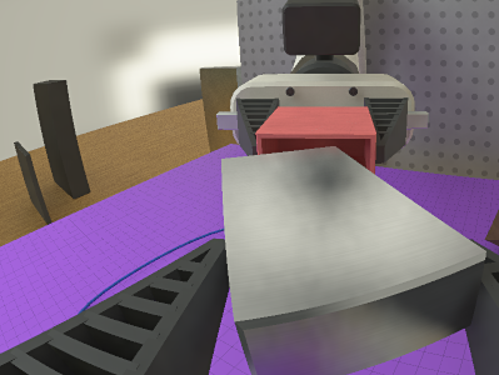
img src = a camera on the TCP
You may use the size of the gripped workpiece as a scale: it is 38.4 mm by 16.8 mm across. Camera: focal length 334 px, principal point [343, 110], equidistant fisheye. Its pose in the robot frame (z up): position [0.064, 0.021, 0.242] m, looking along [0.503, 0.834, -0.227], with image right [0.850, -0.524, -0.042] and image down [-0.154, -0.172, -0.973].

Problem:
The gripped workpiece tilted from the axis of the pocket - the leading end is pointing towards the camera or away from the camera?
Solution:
away
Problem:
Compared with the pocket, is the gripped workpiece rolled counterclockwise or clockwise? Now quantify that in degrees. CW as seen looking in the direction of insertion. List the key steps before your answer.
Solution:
Across its leading end, its midline runs from [227, 182] to [332, 168]
Matched to the pocket, that would run from [226, 181] to [332, 169]
So it's rolled about 1° counterclockwise
Answer: counterclockwise, 1°
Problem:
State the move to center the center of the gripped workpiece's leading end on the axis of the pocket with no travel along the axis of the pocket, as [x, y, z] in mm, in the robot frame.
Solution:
[9.2, -5.6, -0.6]
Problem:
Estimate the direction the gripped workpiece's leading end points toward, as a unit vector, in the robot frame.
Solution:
[0.19, 0.98, -0.06]
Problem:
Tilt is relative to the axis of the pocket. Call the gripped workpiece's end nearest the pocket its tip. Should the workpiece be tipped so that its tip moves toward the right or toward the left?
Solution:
Its tip should move toward the right.
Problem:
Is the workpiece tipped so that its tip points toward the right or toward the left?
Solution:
Its tip points toward the left.
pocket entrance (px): [315, 162]
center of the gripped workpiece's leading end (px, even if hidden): [281, 175]
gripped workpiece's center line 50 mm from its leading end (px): [326, 253]
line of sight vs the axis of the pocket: 22°
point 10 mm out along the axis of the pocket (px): [313, 173]
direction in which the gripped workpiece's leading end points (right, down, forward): [-0.35, -0.14, 0.93]
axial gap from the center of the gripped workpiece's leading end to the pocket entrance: 12.7 mm
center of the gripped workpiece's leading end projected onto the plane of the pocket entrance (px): [286, 161]
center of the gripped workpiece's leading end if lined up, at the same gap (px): [312, 176]
